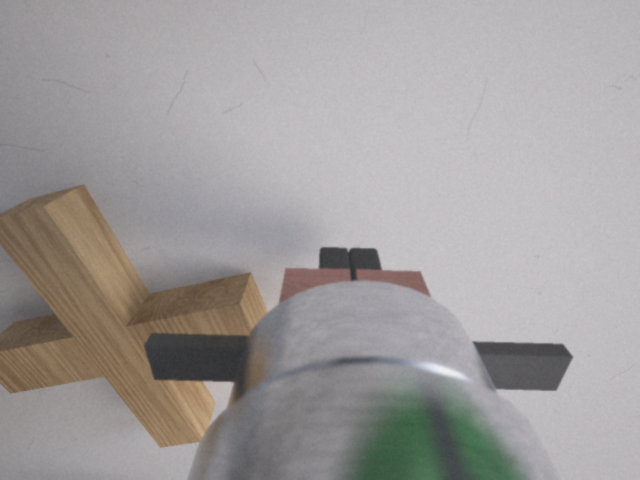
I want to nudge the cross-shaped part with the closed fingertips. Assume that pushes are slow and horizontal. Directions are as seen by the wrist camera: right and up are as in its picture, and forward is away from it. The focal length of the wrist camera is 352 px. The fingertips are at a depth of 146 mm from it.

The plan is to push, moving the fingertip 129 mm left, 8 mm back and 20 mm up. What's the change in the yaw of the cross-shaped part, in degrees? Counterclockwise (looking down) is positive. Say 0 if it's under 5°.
21

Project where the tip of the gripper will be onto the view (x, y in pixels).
(18, 221)

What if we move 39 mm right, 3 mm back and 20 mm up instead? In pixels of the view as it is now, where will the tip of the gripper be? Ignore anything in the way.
(443, 221)

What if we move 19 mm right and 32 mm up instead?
(392, 194)
